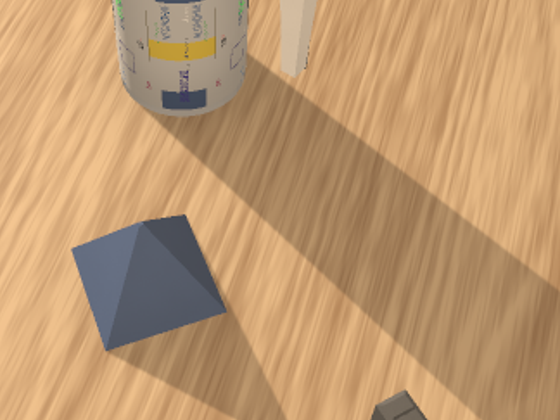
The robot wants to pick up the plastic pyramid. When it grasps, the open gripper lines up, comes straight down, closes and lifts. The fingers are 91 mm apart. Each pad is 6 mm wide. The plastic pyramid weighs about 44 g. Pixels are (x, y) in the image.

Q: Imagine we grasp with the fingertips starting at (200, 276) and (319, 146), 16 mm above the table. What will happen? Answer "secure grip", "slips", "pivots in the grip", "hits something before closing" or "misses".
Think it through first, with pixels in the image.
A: Way in: a finger hits the plastic pyramid at (191, 275).
Answer: hits something before closing
